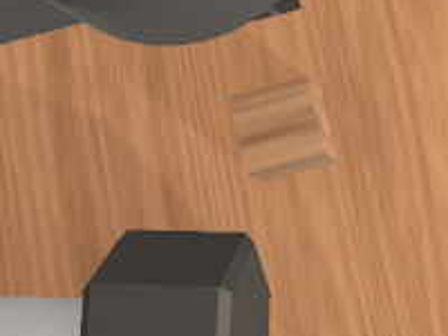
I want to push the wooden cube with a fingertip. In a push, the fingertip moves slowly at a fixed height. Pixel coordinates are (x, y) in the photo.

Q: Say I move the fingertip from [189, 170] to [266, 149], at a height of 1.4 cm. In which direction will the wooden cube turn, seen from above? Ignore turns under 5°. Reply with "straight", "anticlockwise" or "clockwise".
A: anticlockwise
